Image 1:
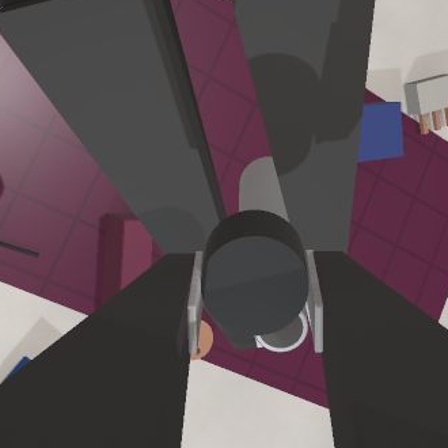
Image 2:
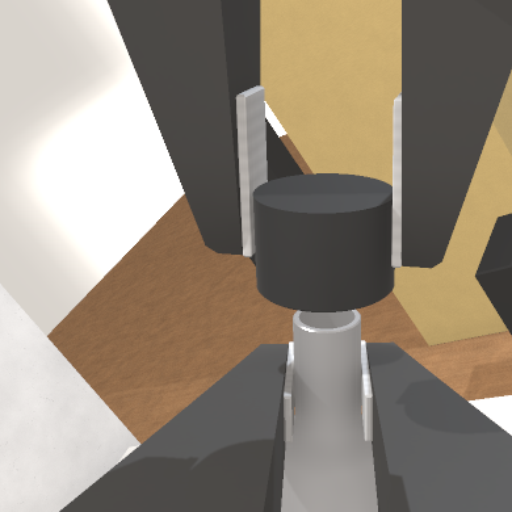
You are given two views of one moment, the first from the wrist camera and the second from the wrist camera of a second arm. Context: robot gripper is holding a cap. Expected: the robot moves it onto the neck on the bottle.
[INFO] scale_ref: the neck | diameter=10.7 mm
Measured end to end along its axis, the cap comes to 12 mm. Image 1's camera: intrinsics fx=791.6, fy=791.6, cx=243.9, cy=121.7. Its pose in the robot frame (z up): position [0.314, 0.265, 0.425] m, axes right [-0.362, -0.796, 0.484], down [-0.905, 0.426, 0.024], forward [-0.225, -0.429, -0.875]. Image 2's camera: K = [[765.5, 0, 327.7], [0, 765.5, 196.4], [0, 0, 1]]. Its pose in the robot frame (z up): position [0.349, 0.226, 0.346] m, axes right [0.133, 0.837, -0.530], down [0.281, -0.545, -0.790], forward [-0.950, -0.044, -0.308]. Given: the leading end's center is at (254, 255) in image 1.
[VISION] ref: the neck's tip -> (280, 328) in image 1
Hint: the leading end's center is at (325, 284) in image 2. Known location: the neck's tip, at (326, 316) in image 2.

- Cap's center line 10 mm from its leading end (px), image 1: (254, 281)
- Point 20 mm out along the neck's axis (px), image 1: (285, 386)
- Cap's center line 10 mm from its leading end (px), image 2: (324, 205)
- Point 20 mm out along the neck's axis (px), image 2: (325, 193)
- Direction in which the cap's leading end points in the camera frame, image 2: [0.01, 0.96, 0.29]
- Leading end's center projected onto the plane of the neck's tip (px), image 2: (327, 392)
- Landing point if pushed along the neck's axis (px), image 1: (253, 223)

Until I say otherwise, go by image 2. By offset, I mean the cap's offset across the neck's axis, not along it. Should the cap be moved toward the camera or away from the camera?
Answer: away from the camera

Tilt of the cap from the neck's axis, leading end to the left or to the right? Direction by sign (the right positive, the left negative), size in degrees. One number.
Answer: 0
